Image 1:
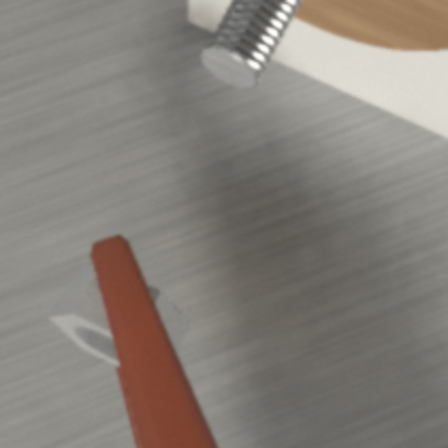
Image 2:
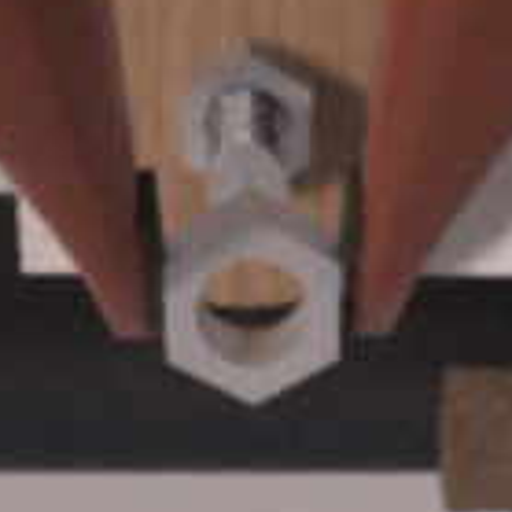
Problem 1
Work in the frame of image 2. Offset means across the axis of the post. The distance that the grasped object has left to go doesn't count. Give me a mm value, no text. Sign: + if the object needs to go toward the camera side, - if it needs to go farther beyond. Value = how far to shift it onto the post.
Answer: -3.8

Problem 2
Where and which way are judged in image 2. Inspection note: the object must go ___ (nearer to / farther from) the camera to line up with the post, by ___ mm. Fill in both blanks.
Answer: Farther from, 3.8 mm

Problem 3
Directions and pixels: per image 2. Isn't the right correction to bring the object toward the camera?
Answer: No
